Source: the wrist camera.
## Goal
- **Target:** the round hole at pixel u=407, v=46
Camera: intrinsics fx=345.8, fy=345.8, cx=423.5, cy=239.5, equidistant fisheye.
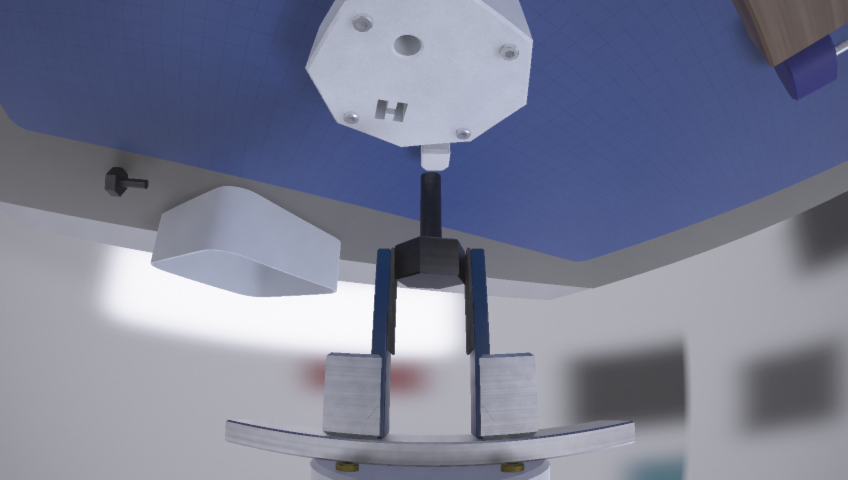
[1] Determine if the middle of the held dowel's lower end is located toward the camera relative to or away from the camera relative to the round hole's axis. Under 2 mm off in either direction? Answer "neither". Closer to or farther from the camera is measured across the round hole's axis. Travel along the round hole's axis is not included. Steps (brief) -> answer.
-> Tip at (430, 177), round hole at (407, 46)
Gap along the axis ≈ 25.6 mm
Pushed straight in, it lands at (430, 115)
Its miss has a component of 67.8 px away from the camera
Scale that way ≈ 2.2 px/mm
Offset = 67.8 / 2.2 = 30.8 mm
Answer: away
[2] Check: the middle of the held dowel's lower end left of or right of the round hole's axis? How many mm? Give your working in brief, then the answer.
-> Tip at (430, 177), round hole at (407, 46)
Gap along the axis ≈ 25.6 mm
Pushed straight in, it lands at (430, 115)
Its miss has a component of 24.2 px right
Scale that way ≈ 3.16 px/mm
Offset = 24.2 / 3.16 = 7.7 mm
Answer: right, 7.7 mm
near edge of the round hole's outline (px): (407, 36)
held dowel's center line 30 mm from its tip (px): (430, 269)
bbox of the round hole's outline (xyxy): [393, 36, 421, 57]
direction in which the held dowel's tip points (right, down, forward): [0.01, -0.94, 0.34]
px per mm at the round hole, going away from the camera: 2.7
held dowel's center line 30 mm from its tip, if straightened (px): (430, 269)
